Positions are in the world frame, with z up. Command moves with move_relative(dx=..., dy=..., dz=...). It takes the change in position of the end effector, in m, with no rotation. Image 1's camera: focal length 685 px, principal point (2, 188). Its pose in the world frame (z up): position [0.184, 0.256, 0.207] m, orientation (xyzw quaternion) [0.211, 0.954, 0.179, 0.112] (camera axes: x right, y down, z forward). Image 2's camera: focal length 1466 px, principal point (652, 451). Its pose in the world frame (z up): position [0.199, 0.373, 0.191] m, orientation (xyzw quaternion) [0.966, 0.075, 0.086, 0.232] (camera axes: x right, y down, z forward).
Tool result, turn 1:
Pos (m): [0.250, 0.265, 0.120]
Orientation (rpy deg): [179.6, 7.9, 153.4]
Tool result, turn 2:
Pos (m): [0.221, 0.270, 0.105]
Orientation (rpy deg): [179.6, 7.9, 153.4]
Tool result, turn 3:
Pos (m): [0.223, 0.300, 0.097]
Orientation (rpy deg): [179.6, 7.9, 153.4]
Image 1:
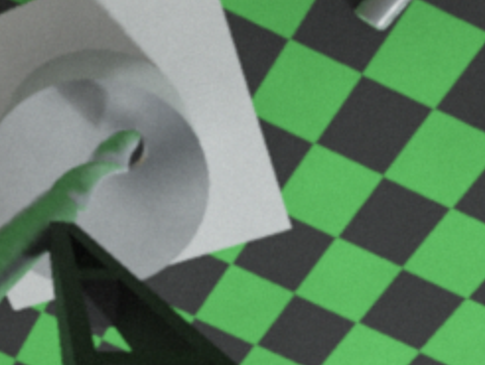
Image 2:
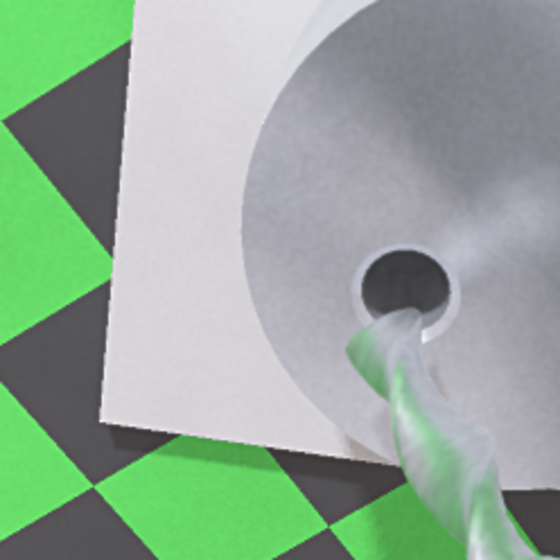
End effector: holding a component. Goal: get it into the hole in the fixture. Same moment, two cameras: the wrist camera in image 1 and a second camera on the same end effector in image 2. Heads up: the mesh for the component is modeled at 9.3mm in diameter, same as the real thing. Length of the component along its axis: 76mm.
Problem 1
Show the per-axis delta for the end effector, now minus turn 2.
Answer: [0.002, 0.030, -0.008]

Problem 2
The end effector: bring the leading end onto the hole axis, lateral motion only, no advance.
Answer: move_relative(dx=0.002, dy=0.003, dz=0.000)
